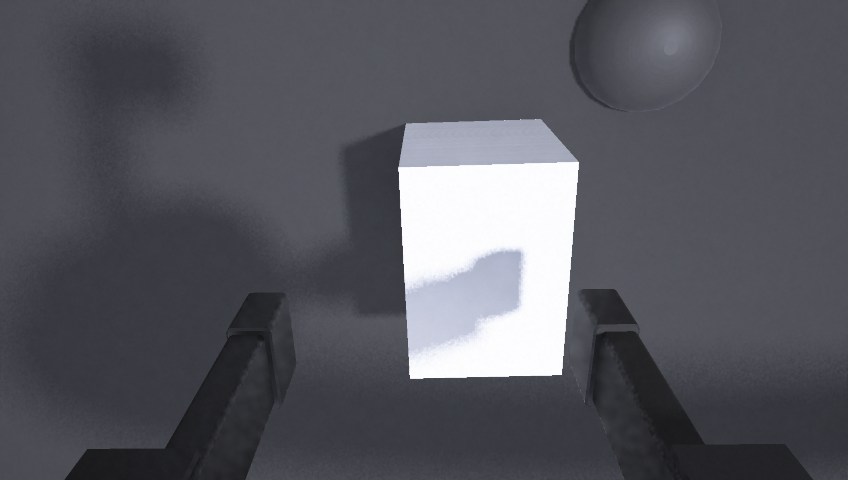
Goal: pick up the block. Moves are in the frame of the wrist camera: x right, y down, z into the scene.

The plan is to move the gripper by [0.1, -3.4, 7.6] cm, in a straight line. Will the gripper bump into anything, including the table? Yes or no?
Yes

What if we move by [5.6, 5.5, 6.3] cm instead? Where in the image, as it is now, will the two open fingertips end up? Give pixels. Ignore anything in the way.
[486, 452] and [680, 450]

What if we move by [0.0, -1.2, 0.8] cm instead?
[299, 280] and [564, 277]

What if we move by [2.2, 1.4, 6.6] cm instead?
[391, 340] and [583, 338]

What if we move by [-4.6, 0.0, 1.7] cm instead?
[147, 320] and [395, 318]
